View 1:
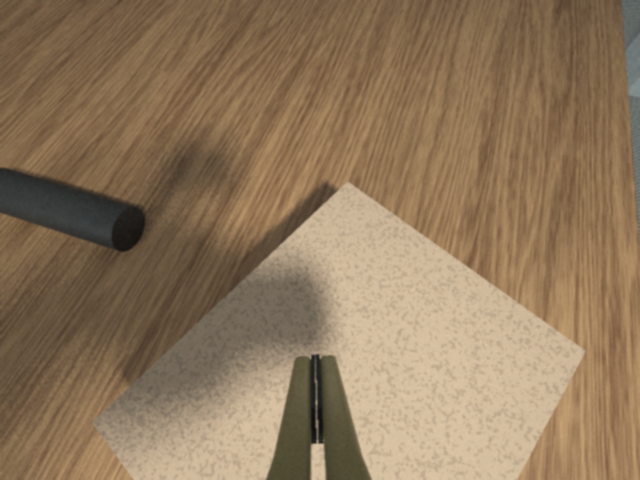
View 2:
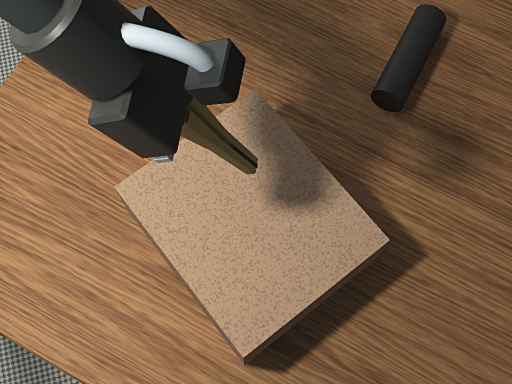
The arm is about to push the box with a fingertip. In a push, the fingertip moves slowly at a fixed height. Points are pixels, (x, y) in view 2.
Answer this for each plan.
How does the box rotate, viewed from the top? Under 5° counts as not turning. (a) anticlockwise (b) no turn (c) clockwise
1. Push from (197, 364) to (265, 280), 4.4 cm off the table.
a
